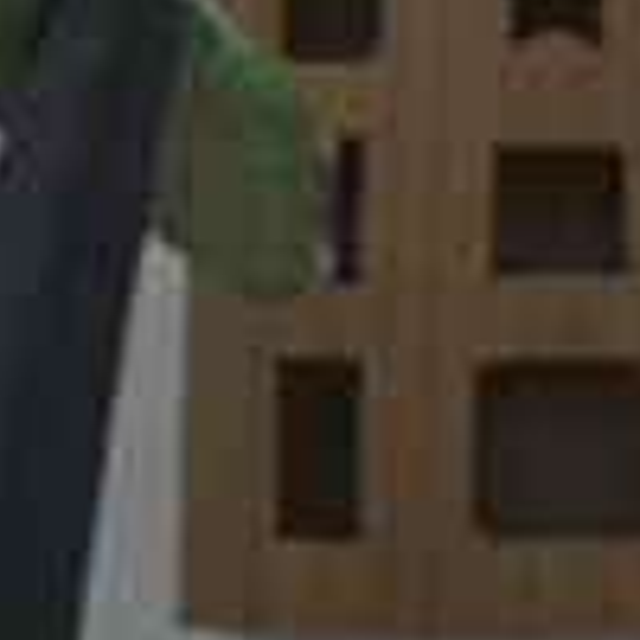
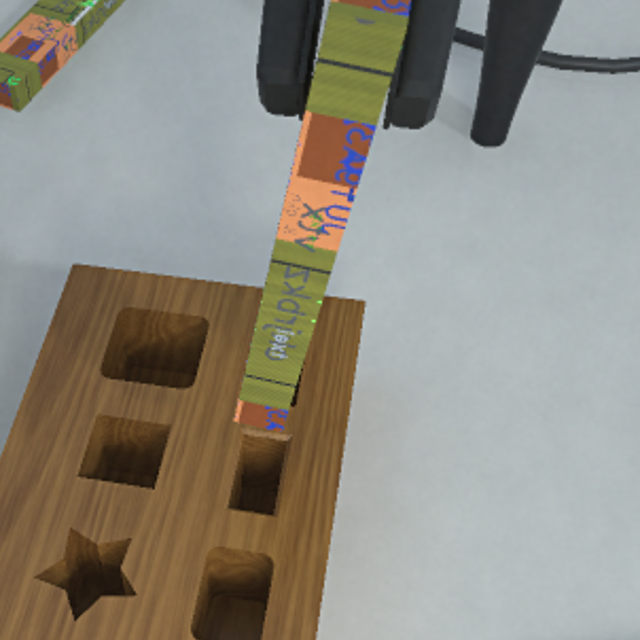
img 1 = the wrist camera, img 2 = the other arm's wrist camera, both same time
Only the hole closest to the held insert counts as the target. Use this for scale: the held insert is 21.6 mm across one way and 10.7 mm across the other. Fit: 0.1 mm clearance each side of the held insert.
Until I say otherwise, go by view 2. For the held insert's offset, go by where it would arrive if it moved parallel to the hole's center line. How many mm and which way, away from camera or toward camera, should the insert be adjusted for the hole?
6.8 mm toward the camera.
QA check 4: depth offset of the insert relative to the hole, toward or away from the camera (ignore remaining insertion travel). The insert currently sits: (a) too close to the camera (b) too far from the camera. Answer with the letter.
b
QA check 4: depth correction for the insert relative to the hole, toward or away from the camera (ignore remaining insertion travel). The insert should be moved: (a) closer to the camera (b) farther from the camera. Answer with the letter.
a
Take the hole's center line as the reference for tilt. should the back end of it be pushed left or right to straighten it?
left
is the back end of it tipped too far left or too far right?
right
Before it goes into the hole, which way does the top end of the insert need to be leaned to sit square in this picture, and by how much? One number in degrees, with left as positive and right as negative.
7°
